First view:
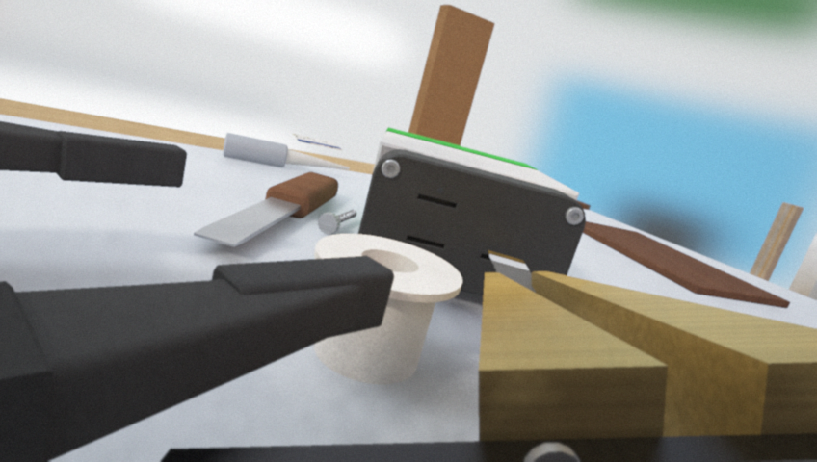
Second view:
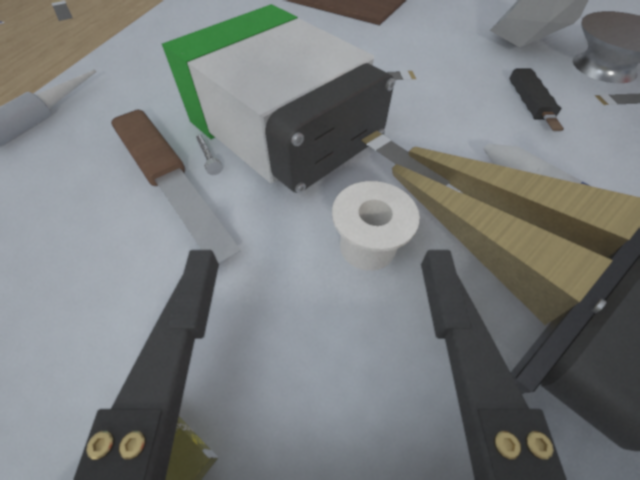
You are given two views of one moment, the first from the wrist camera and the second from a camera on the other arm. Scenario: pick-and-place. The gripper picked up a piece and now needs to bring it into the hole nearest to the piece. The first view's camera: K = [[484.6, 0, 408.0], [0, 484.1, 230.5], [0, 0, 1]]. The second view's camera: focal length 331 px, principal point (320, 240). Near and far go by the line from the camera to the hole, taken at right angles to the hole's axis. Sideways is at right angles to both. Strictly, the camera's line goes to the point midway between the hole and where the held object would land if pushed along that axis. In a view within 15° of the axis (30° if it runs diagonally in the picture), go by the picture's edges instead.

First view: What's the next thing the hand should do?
Move the piece 0.0025 m left and 0.0032 m away from the camera. Then guide it straight in.
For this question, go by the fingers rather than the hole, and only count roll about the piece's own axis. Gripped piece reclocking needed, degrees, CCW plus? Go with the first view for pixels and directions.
+18°
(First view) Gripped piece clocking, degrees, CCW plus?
-18°
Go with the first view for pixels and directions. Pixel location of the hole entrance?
(499, 260)
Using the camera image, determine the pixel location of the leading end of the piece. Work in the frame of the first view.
(505, 255)
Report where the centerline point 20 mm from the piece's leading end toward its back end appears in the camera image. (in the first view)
(516, 277)
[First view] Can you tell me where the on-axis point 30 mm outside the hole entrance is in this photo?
(518, 294)
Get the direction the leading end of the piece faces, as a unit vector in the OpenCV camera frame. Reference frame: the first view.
[0.03, -0.26, 0.96]
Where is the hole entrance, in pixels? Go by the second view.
(359, 135)
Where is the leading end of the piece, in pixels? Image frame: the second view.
(369, 135)
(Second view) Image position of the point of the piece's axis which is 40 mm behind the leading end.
(430, 177)
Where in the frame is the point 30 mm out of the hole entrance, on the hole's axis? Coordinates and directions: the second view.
(403, 163)
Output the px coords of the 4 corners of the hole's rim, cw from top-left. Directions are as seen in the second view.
(351, 139), (367, 128), (367, 131), (350, 141)
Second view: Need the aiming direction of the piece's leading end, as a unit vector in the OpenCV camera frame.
[-0.67, -0.62, 0.41]
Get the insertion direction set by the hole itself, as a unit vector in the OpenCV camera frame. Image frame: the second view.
[-0.69, -0.60, 0.41]
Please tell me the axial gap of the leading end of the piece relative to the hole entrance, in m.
0.0069 m
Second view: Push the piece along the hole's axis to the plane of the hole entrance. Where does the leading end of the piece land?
(359, 129)
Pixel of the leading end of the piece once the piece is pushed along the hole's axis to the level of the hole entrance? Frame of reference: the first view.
(501, 249)
